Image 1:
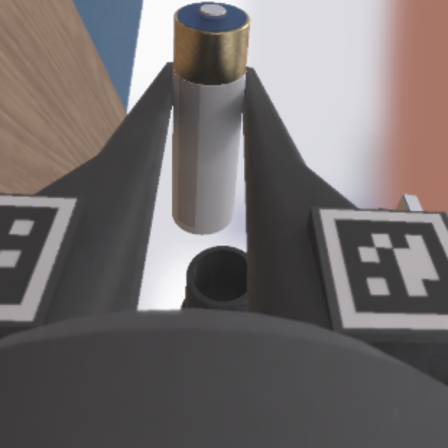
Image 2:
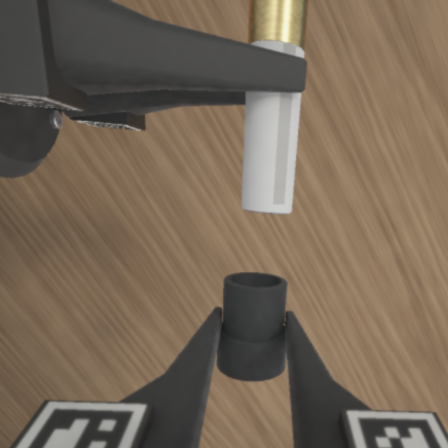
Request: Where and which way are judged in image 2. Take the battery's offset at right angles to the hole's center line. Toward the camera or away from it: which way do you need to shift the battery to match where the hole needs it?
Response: Toward
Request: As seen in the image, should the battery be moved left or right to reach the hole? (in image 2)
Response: Left
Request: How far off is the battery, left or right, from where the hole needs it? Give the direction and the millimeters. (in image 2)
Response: 1.9 mm right
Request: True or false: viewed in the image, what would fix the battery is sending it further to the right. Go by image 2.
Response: False
